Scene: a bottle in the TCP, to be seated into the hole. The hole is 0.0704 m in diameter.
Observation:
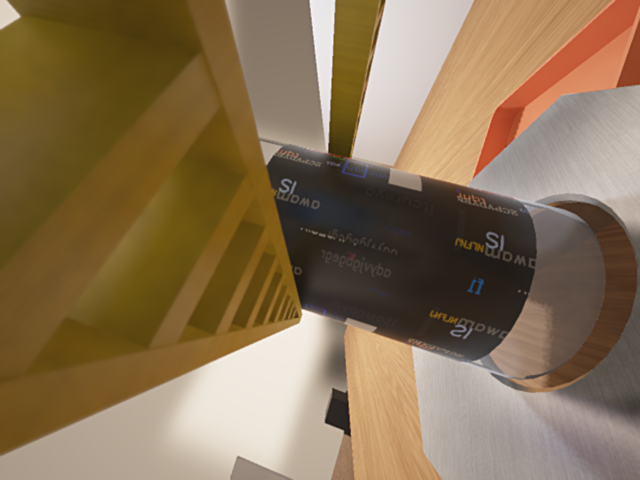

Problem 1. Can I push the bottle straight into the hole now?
Yes. It's lined up and straight, so slide it straight in.
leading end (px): (520, 290)
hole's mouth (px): (521, 287)
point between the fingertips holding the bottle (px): (315, 247)
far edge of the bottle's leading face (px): (479, 278)
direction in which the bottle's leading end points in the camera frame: [0.95, 0.28, -0.13]

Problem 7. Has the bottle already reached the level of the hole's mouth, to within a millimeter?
yes
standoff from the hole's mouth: 0 mm
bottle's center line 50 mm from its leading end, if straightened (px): (393, 254)
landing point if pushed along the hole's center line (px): (520, 291)
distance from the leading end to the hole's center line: 2 mm
